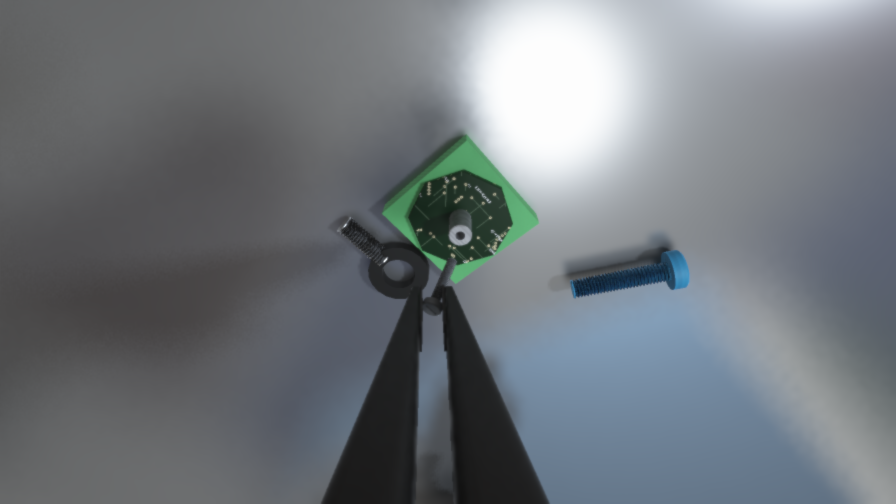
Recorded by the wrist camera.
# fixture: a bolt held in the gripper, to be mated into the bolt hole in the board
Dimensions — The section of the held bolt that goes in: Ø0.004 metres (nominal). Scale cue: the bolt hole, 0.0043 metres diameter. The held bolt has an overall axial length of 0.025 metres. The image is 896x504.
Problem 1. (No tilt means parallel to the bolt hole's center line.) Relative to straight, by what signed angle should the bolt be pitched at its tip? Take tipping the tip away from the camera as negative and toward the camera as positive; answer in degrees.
-17°
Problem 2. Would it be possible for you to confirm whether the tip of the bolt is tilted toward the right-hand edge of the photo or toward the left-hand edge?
It is tilted toward the right-hand edge.
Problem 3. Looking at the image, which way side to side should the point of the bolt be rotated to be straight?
Left
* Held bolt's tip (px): [452, 261]
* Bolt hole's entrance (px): [460, 235]
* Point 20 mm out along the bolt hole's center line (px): [460, 259]
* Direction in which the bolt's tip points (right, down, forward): [0.32, -0.69, 0.65]
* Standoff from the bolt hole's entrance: 20.7 mm
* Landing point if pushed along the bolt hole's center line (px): [453, 236]
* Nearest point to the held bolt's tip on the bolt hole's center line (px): [460, 260]
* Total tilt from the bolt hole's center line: 23°
